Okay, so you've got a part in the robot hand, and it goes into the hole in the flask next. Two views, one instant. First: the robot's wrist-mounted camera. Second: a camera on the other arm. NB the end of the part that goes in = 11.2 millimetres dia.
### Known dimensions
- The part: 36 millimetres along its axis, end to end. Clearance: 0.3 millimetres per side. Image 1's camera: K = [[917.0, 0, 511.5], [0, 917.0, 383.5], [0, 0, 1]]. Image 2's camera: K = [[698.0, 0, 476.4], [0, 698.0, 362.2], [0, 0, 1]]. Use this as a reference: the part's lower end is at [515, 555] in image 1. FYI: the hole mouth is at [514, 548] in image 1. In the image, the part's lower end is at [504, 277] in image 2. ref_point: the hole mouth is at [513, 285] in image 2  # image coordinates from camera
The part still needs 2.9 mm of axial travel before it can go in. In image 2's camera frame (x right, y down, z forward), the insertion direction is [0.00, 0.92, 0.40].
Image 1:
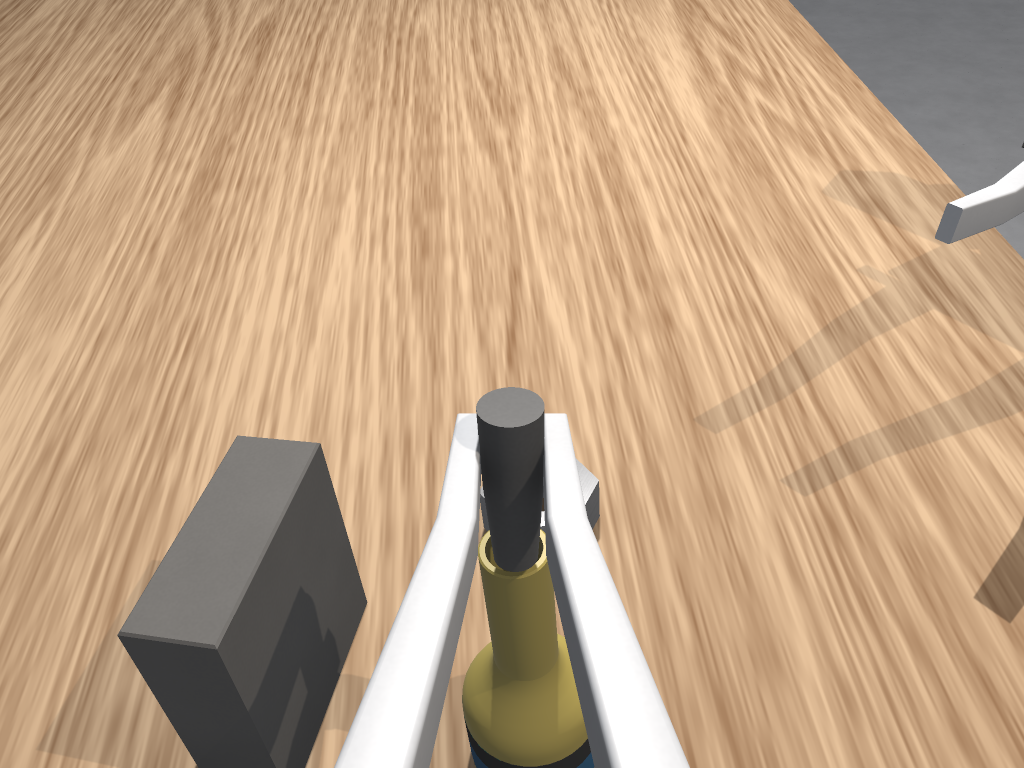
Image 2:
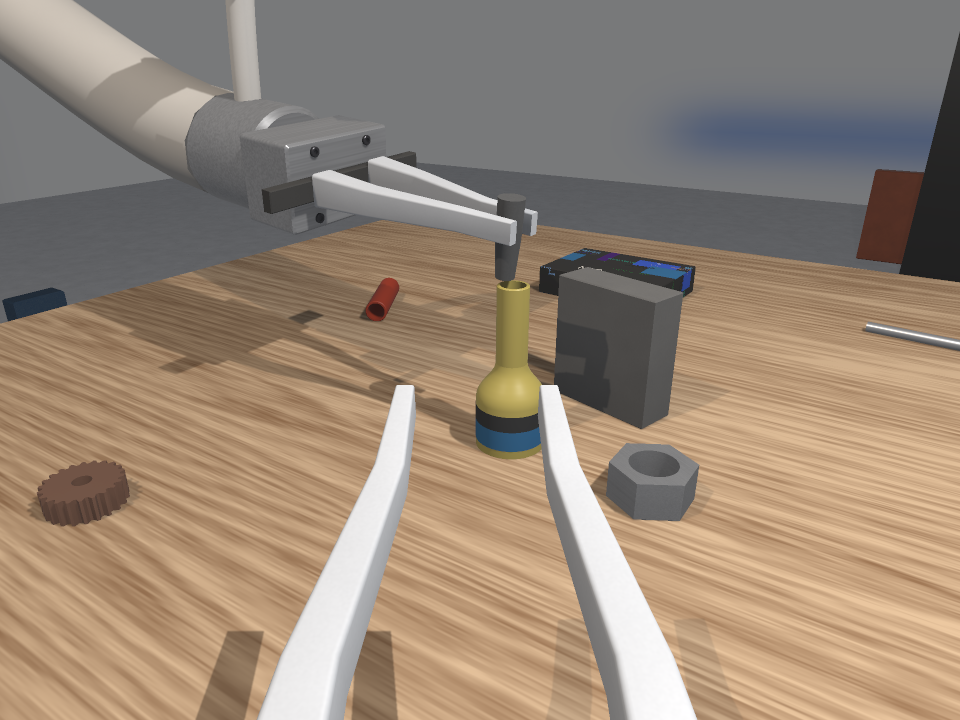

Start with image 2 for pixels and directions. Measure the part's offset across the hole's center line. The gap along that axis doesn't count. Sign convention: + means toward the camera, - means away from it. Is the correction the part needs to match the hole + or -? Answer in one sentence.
The correction is +.

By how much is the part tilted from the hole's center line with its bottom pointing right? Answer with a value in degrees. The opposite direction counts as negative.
-4

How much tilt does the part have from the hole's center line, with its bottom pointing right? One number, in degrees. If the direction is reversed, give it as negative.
-4

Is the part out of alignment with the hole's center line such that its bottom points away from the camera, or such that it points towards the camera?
away

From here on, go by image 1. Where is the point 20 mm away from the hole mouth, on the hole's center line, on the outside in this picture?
[506, 479]

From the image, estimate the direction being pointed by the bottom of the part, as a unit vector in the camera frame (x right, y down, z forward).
[0.03, 0.82, 0.57]

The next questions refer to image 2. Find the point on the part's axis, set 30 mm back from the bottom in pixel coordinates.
[510, 211]

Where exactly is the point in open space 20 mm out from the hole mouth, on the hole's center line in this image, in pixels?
[514, 240]

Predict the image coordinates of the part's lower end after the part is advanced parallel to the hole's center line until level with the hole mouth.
[504, 283]

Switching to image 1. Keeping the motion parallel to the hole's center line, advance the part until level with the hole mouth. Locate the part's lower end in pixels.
[516, 564]
